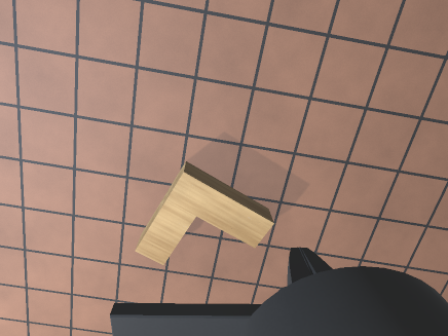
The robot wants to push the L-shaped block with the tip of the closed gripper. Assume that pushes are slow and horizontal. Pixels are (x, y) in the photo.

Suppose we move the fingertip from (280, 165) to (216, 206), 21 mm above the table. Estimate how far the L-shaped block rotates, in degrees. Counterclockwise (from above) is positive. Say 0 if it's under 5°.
0
